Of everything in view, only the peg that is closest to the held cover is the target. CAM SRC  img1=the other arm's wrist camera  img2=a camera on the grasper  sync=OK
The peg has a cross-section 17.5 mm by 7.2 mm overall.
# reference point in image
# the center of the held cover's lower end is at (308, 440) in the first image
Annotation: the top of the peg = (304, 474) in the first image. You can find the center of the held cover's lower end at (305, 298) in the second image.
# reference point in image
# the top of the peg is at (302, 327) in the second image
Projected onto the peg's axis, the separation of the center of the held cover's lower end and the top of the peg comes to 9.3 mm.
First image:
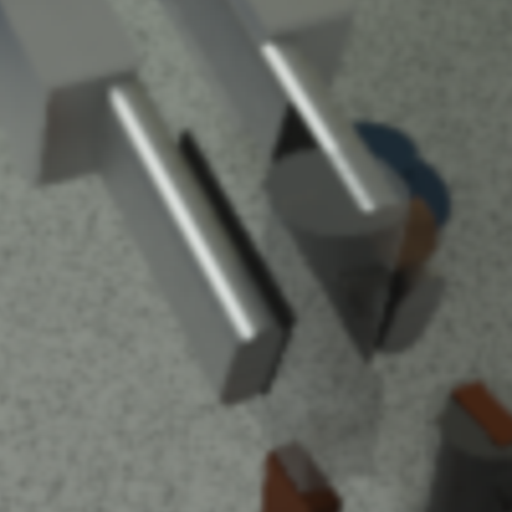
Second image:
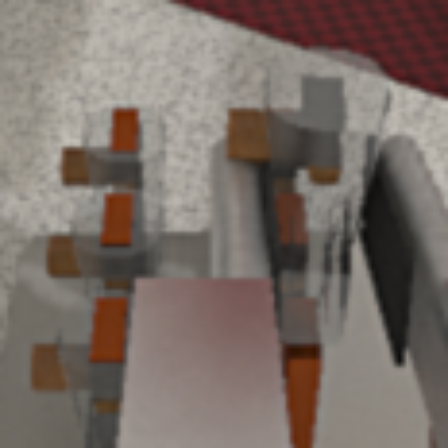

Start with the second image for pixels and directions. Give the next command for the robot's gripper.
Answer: Twist the held cover 4° counterclockwise, as seen from its rear end. Then guide it straight on.
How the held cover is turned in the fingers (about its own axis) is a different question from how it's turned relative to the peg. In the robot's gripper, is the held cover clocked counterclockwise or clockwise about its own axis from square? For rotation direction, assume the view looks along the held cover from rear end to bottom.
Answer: Clockwise
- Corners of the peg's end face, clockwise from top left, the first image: (265, 451), (298, 440), (344, 499), (310, 511)
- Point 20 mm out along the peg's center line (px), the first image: (313, 397)
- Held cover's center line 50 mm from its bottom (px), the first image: (332, 219)
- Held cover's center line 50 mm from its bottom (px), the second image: (324, 112)
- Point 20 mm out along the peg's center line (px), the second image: (308, 263)
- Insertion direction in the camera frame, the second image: [0.00, 0.77, 0.64]
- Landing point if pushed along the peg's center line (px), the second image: (303, 327)
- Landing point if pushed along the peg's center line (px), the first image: (304, 475)
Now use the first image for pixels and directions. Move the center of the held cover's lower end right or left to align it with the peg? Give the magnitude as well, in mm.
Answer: 0.0 mm
